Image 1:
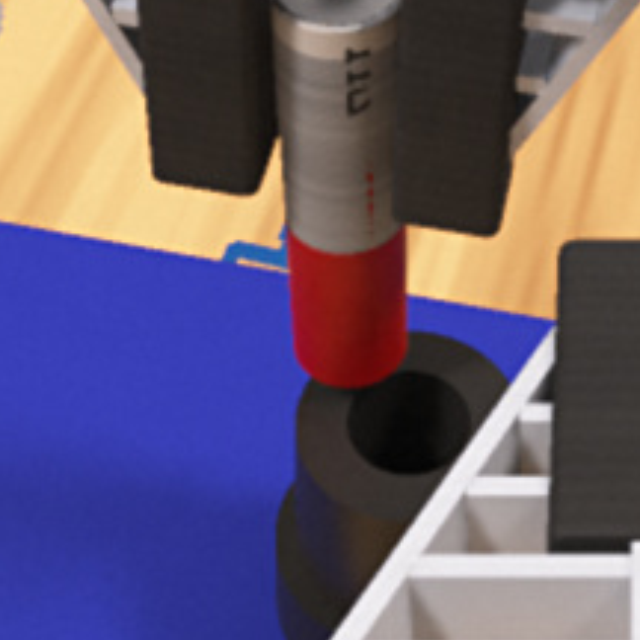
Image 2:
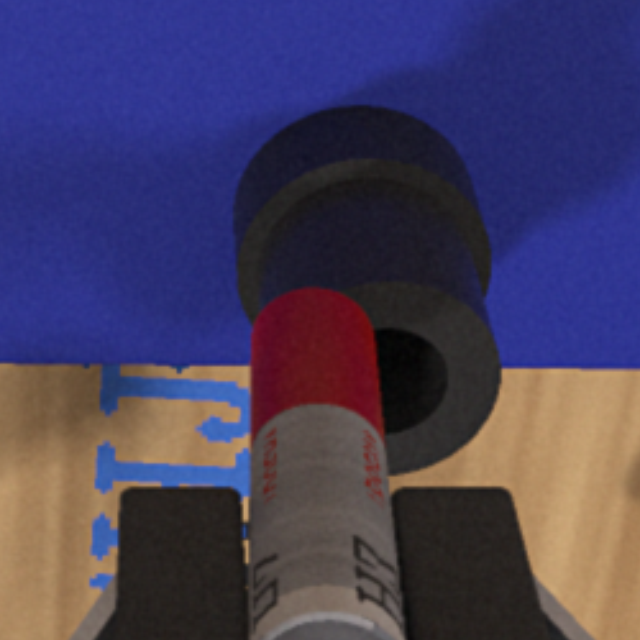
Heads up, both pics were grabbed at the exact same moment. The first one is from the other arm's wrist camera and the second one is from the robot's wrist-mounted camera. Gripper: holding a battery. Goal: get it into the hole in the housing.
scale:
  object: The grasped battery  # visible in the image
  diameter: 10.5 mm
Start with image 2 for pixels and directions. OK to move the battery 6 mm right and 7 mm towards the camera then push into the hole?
Not yet. That move goes the wrong way. Swing the battery's rear end 2° right and 3° away from the camera, pivoting on its tip. Shift the battery 6 mm right and 7 mm away from the camera. Then push it straight in.
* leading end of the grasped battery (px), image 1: (351, 344)
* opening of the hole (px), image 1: (409, 422)
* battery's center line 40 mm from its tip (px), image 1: (339, 22)
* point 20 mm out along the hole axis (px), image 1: (417, 286)
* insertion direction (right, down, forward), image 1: [-0.11, 0.70, 0.70]
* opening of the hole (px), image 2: (383, 382)
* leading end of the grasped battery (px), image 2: (311, 339)
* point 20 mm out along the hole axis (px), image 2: (409, 522)
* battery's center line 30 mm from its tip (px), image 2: (321, 550)
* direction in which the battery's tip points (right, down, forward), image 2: [0.05, -0.48, 0.88]
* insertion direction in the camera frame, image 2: [0.00, -0.51, 0.86]
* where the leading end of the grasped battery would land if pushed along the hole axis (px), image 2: (310, 326)
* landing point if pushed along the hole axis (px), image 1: (350, 358)
